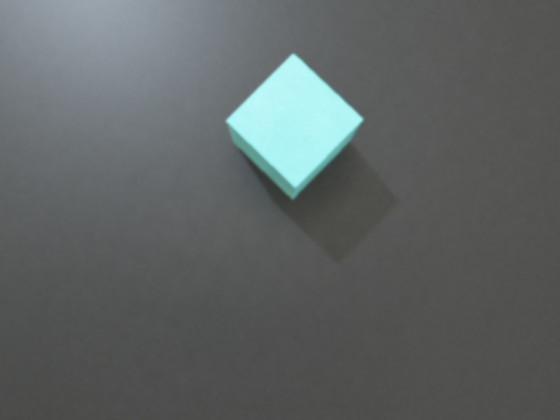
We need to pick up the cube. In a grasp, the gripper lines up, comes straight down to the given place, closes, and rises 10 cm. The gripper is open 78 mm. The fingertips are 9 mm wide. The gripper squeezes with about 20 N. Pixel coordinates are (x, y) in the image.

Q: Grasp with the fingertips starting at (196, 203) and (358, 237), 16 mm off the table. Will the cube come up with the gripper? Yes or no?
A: No
